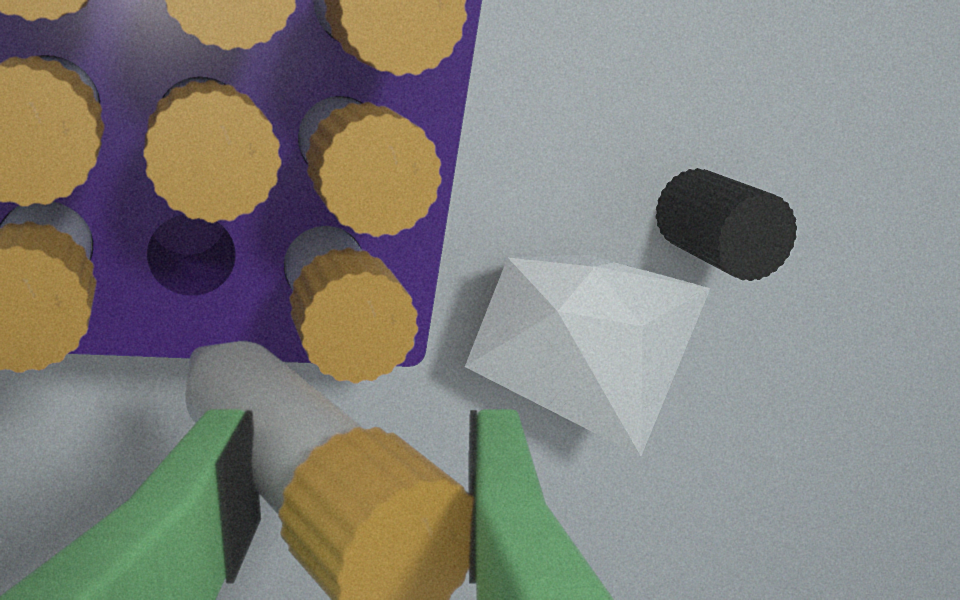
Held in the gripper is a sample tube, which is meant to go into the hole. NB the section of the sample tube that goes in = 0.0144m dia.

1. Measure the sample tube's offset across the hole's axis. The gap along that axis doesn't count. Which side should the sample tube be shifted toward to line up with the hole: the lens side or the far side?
the lens side
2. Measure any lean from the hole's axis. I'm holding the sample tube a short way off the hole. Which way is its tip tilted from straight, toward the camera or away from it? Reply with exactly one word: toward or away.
toward
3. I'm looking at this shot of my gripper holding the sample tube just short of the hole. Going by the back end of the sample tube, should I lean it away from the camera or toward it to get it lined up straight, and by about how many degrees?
Toward the camera, 2°
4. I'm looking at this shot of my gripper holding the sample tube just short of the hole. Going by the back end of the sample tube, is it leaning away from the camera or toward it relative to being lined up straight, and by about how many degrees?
Away from the camera, 2°
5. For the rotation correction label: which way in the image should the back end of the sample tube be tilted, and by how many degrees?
Left, 18°
